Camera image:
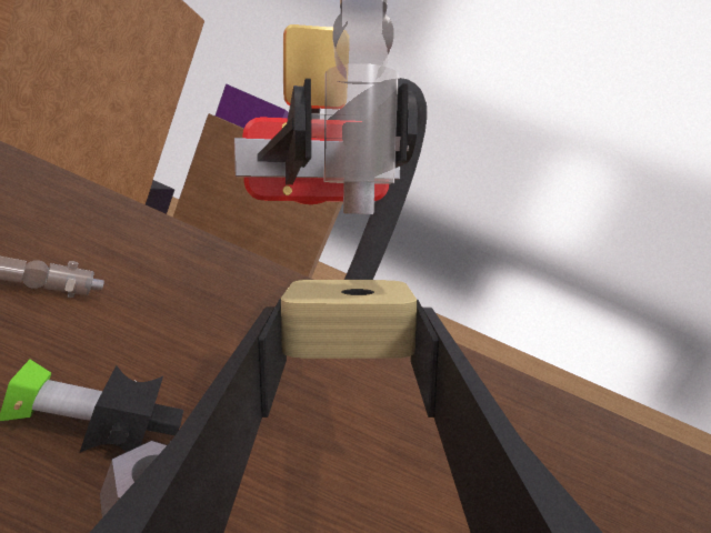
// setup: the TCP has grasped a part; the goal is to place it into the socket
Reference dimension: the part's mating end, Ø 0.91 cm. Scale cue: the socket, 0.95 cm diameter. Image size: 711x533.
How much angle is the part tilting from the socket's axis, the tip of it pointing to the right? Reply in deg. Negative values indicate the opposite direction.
-1
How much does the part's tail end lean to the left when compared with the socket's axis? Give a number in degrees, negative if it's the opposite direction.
-1
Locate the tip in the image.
[358, 213]
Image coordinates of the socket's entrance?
[357, 291]
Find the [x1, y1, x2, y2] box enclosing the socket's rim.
[342, 288, 373, 295]
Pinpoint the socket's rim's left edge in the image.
[342, 291]
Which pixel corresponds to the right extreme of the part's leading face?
[372, 213]
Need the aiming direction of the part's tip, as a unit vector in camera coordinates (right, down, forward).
[-0.02, 0.99, 0.15]
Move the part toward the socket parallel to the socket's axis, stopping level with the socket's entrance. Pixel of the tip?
[357, 291]
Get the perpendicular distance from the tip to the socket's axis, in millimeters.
0 mm
